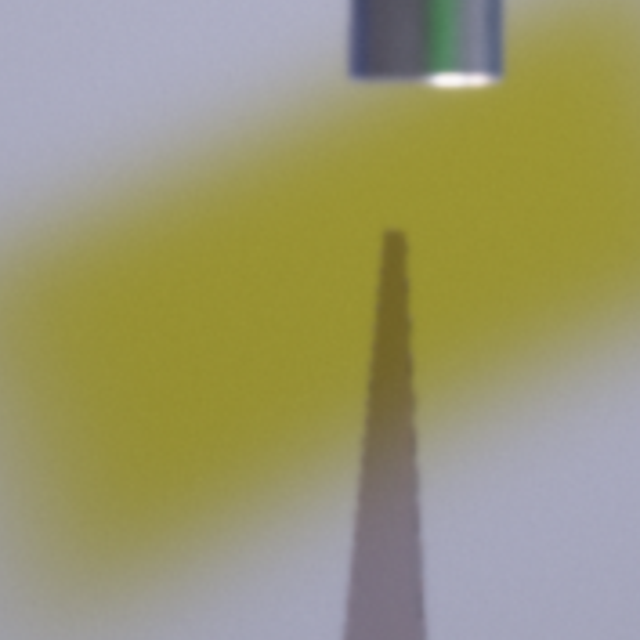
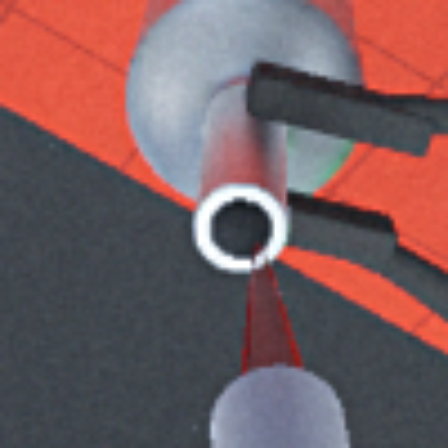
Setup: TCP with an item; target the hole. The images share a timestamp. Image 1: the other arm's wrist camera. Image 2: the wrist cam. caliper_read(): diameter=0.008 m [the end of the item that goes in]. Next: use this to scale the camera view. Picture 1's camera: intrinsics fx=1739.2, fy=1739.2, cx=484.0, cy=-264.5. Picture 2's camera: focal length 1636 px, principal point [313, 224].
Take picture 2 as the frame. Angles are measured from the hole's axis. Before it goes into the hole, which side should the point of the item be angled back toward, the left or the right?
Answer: It should be angled back toward the right.

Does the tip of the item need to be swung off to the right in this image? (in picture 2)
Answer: Yes.

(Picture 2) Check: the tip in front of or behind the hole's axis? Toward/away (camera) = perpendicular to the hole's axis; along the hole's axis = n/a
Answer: in front

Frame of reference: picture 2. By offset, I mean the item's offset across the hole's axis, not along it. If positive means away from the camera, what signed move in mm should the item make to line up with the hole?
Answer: +1.7 mm

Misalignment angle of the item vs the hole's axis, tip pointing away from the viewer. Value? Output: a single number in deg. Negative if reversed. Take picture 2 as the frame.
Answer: 0.1
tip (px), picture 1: [394, 231]
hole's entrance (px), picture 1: [425, 82]
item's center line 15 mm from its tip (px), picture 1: [389, 444]
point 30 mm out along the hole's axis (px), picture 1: [423, 495]
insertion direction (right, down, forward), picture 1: [0.00, -0.98, 0.18]
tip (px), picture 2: [259, 250]
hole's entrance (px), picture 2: [240, 228]
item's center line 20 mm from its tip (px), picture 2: [266, 320]
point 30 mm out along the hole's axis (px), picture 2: [236, 330]
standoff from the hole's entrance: 10.9 mm
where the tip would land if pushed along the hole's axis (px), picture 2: [259, 217]
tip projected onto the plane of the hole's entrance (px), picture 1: [396, 82]
